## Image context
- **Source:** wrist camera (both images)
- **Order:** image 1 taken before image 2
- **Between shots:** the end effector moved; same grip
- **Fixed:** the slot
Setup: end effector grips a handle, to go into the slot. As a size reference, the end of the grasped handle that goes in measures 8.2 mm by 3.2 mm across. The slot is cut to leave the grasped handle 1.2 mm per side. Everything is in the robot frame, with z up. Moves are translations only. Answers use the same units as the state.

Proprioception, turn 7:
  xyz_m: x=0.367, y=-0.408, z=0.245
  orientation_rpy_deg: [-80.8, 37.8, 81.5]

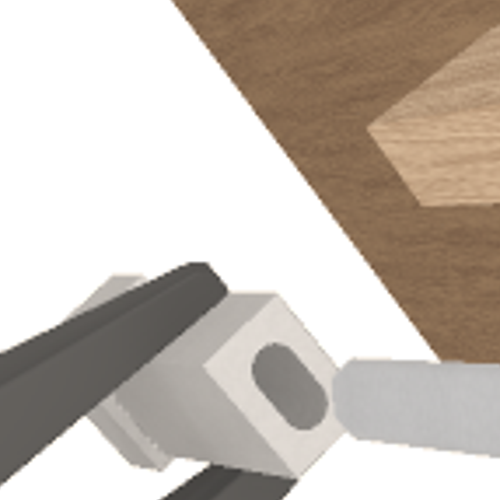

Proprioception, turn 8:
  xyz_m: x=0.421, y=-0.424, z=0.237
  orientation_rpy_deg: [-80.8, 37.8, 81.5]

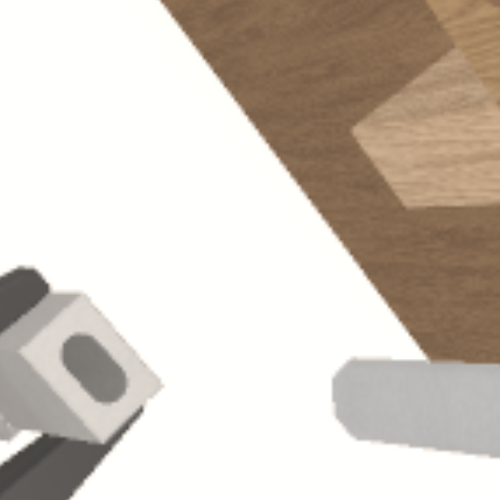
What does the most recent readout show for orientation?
[-80.8, 37.8, 81.5]

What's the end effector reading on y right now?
-0.424
